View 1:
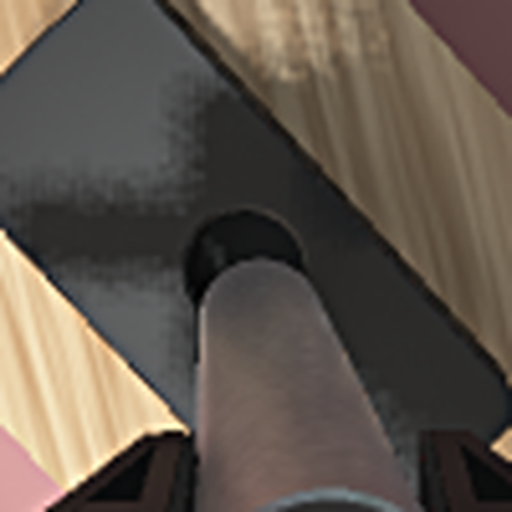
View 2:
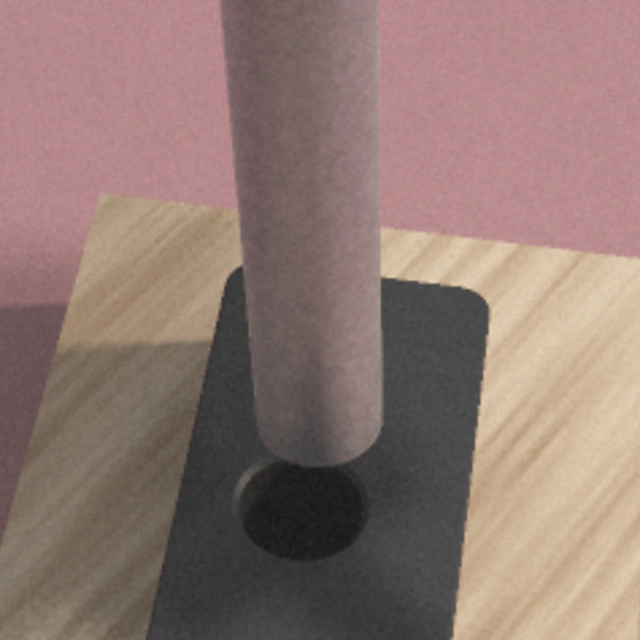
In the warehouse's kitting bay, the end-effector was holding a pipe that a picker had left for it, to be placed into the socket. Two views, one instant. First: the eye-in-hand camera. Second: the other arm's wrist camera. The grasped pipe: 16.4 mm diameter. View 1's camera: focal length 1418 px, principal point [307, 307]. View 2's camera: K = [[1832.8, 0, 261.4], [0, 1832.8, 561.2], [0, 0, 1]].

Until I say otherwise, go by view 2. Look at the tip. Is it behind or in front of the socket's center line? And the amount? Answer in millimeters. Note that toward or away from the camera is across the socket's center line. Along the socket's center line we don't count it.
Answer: 6 mm behind
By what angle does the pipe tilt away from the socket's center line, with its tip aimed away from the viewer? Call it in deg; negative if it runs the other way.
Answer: -5
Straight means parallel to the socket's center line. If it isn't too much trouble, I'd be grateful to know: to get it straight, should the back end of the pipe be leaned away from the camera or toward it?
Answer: Toward
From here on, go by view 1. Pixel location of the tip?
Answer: [260, 319]
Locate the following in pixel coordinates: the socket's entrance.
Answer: [244, 269]
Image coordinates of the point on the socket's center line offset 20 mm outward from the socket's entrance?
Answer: [231, 290]
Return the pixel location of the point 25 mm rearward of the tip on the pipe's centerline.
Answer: [268, 355]
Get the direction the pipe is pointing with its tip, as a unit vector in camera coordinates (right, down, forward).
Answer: [-0.07, -0.16, 0.98]
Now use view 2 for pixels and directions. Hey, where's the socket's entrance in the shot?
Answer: [300, 504]
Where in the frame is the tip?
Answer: [319, 419]
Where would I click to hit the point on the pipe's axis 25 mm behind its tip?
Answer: [312, 277]
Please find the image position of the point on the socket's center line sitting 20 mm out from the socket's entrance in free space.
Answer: [305, 413]
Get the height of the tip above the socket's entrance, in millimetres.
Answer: 11
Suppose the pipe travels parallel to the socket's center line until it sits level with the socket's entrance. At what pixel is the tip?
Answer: [316, 470]
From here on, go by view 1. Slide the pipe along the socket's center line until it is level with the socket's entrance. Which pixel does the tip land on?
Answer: [266, 306]
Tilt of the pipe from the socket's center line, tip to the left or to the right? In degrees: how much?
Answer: 6° left
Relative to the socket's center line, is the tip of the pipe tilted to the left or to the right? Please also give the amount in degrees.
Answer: 6° left
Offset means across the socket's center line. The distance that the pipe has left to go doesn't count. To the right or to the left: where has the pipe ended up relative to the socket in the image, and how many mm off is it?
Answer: To the right, 3 mm
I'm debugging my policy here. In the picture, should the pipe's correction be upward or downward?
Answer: Upward
